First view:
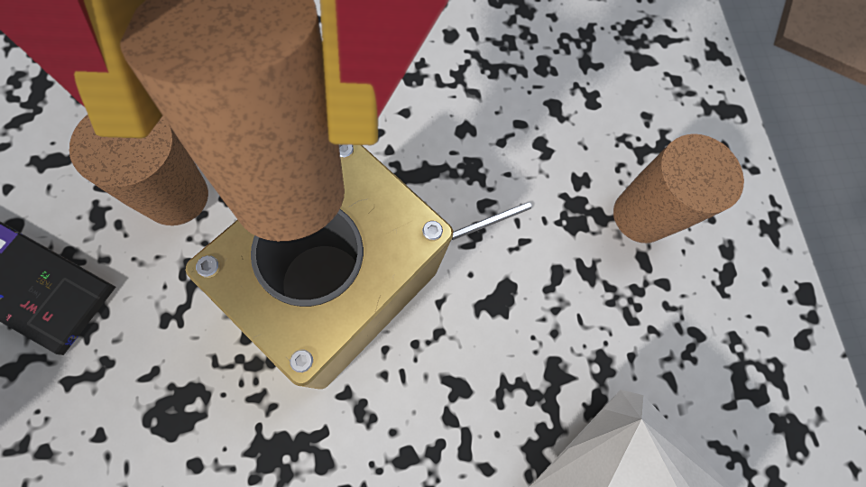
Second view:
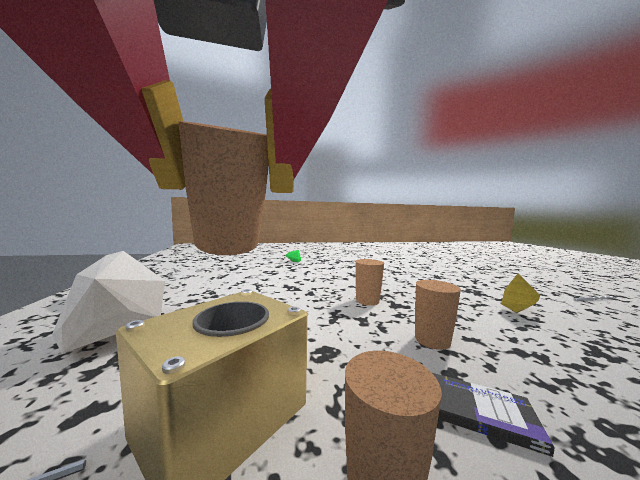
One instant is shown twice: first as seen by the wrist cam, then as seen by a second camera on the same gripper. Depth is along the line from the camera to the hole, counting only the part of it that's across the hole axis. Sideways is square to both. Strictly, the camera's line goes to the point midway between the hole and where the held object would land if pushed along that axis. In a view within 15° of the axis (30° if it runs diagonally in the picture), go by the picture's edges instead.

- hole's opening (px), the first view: x=307, y=250
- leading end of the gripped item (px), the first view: x=290, y=195
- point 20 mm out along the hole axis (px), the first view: x=295, y=227
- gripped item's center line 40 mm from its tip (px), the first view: x=224, y=30
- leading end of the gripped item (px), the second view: x=227, y=241
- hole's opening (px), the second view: x=232, y=314
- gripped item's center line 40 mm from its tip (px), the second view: x=228, y=133
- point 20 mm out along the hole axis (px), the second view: x=231, y=269
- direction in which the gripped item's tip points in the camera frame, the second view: [-0.16, 0.91, 0.39]
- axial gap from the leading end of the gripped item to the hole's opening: 32.3 mm
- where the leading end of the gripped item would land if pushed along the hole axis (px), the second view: x=229, y=317
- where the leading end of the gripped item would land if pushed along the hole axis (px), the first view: x=309, y=240
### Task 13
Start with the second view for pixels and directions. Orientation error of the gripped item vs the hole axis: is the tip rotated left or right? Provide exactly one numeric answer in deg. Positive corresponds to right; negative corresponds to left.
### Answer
-2
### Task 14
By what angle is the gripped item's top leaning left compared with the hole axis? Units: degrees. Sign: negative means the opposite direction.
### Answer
-2
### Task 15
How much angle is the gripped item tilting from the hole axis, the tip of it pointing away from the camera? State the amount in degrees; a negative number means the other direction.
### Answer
+17
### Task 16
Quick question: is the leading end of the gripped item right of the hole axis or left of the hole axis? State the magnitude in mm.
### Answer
left, 1.3 mm
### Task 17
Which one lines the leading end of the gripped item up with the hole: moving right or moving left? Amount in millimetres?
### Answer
right, 1.3 mm
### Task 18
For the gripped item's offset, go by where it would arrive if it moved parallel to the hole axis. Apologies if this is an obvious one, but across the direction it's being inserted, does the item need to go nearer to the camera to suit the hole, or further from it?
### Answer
further
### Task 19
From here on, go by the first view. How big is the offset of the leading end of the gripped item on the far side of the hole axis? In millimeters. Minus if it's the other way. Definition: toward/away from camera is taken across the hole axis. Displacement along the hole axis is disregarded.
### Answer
+2.6
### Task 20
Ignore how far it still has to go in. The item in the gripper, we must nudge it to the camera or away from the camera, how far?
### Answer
To the camera, 2.6 mm.
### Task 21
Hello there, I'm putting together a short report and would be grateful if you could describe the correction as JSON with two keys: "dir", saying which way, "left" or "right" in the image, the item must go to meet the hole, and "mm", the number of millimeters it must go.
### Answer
{"dir": "left", "mm": 1.8}
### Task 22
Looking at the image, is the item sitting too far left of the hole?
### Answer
No
